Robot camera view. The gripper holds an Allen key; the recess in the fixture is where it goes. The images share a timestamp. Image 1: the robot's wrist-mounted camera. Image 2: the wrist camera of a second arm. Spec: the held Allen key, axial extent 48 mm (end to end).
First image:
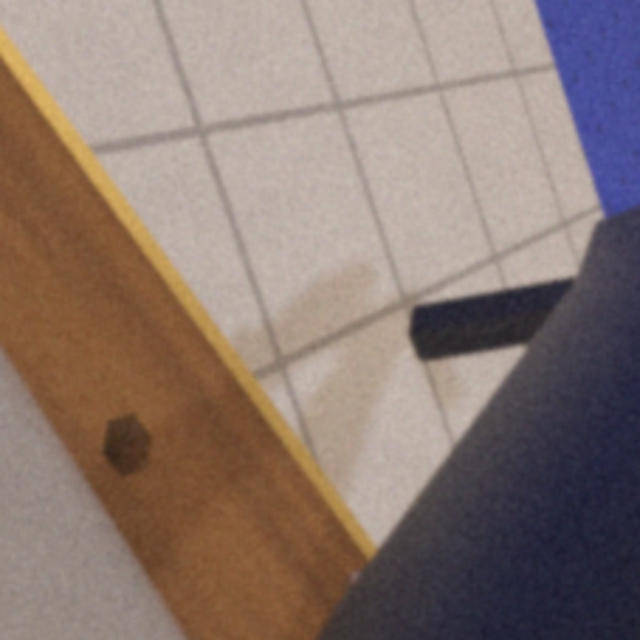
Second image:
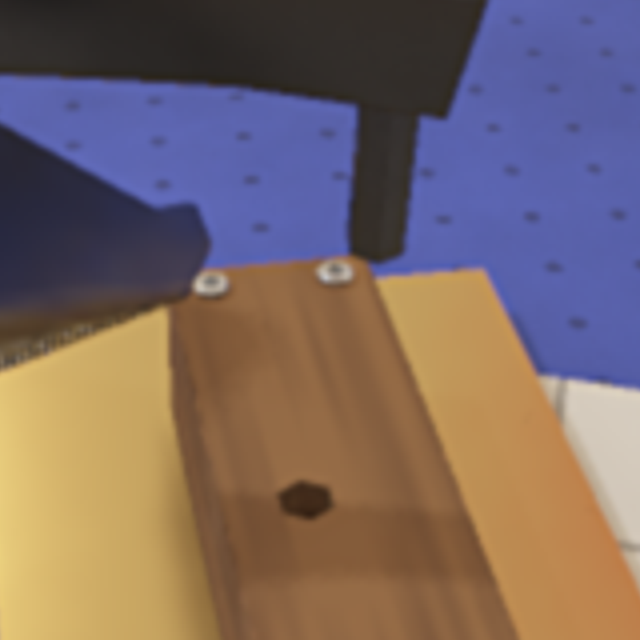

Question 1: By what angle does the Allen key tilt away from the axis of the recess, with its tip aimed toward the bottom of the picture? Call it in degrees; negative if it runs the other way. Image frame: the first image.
-5
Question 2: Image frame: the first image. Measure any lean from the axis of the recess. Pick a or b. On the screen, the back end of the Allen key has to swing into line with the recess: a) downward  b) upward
b
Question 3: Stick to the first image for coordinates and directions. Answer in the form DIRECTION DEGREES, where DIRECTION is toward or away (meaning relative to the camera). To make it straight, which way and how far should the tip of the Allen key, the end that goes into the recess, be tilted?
away 3
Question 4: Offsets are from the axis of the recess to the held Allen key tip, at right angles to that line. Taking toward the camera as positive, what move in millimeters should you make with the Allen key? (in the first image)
5.4 mm
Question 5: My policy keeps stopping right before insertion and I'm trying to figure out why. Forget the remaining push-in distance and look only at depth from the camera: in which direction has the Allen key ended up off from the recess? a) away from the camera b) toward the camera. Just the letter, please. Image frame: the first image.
a
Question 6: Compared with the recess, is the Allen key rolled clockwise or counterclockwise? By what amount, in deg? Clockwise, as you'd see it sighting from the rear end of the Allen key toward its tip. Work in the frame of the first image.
clockwise, 8°
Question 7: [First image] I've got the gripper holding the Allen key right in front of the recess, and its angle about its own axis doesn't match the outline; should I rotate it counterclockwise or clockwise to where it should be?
Rotate it 8° counterclockwise.
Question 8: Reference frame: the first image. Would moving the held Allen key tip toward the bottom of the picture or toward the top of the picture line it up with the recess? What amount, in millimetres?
down, 3.1 mm
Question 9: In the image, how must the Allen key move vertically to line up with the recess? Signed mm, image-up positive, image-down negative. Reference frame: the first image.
-3.1 mm
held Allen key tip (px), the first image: [421, 334]
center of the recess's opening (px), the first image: [127, 445]
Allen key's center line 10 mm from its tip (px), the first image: [511, 318]
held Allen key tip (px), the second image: [374, 248]
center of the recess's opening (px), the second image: [306, 499]
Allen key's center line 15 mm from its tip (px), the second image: [386, 127]
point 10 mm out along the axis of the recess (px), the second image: [308, 433]
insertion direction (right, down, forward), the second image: [-0.04, 0.71, 0.70]
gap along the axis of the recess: 33.9 mm
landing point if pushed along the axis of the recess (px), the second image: [359, 494]
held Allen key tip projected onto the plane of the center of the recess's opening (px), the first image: [159, 406]
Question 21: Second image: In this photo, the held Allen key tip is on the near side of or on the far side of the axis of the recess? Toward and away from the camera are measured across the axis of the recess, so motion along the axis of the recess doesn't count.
far side
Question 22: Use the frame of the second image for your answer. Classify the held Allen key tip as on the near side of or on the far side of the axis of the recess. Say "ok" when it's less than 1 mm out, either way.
far side
